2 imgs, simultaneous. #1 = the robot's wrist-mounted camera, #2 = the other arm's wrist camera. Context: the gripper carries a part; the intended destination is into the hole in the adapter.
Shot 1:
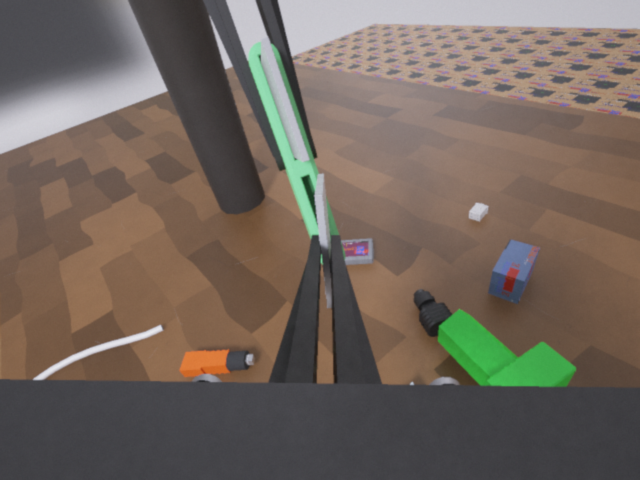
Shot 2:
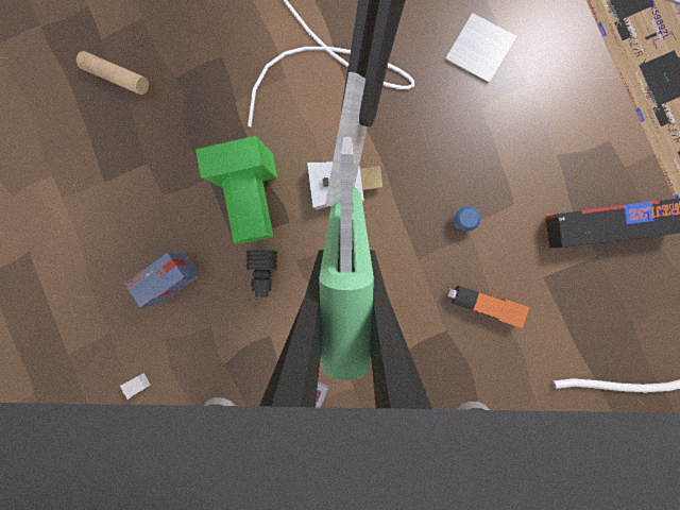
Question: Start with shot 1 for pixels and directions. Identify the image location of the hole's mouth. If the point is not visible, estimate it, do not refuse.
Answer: (320, 220)
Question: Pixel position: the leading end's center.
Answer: (325, 219)
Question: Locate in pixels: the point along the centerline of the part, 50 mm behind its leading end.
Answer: (325, 254)
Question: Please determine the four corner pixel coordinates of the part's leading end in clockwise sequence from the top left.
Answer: (317, 174), (323, 173), (332, 260), (327, 261)
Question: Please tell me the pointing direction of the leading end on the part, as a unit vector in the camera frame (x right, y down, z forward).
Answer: [0.02, -0.34, 0.94]
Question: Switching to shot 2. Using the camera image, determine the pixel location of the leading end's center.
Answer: (341, 195)
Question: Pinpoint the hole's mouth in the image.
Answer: (346, 198)
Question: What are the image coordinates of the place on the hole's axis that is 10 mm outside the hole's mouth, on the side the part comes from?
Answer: (346, 177)
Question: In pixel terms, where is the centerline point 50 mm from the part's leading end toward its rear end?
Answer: (364, 80)
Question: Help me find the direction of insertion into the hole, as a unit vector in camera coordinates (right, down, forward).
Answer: [0.00, 0.93, 0.37]
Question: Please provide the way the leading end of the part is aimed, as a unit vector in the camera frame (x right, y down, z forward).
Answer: [-0.19, 0.91, 0.37]
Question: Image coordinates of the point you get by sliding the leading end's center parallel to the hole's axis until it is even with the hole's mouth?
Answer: (341, 198)
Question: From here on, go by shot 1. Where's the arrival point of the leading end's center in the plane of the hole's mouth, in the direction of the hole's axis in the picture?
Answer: (325, 218)
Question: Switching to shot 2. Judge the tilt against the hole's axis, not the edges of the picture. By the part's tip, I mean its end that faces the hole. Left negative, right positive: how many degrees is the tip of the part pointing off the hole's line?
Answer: -11°
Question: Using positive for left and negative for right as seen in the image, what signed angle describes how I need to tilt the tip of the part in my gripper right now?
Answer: -11°
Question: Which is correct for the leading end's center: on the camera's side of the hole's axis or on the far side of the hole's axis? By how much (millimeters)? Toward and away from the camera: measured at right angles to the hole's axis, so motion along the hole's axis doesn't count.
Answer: 0 mm
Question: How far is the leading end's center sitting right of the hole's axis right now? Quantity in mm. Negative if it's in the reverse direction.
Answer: -2
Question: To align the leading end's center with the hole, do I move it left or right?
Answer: Right
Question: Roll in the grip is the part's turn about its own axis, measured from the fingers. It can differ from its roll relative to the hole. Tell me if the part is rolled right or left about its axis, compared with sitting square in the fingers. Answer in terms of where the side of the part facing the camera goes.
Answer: Right
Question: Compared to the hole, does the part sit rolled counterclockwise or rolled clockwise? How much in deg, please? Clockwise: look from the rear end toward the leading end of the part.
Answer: Clockwise, 12 degrees
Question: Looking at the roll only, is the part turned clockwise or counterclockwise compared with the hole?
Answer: Clockwise
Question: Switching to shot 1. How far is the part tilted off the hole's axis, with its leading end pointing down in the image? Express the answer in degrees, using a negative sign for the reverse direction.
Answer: -3
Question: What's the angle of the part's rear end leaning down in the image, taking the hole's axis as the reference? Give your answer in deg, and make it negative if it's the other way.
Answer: 3
